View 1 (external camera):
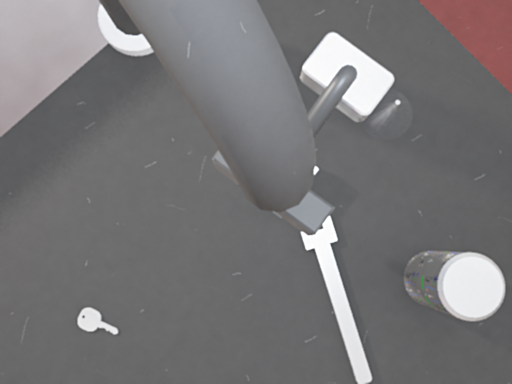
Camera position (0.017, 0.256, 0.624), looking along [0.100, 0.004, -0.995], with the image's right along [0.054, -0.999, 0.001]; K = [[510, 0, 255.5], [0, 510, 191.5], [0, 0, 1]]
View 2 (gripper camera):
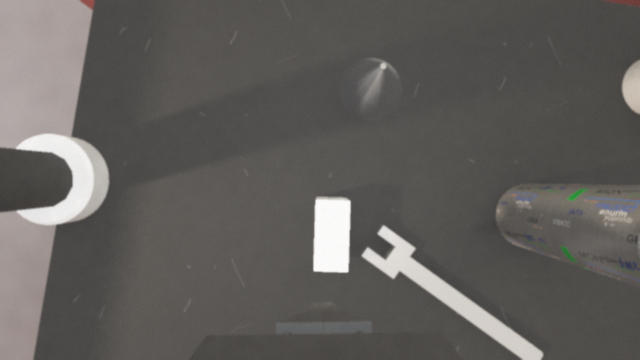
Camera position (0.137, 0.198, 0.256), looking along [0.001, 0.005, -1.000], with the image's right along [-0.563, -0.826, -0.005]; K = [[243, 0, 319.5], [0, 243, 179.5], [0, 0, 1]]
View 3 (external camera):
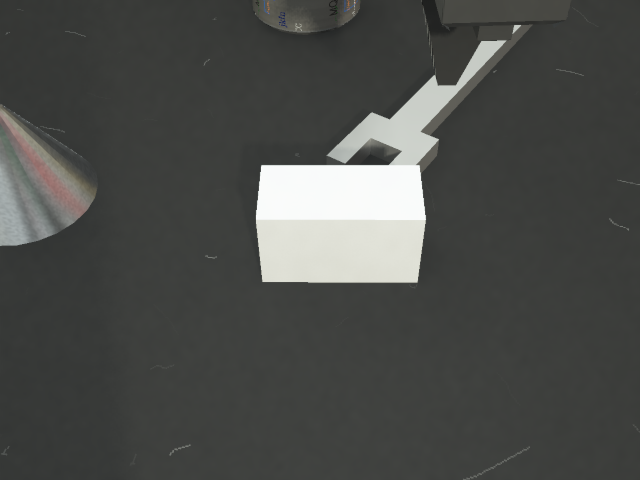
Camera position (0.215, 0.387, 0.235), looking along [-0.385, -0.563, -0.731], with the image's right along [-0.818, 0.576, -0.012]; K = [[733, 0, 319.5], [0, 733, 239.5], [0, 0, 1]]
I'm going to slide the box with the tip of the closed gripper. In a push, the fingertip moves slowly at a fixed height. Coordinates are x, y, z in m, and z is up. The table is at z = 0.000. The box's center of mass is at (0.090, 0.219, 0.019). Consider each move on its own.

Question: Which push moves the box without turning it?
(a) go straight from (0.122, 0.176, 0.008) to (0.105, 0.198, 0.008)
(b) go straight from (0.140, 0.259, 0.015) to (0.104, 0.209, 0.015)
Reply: (a)
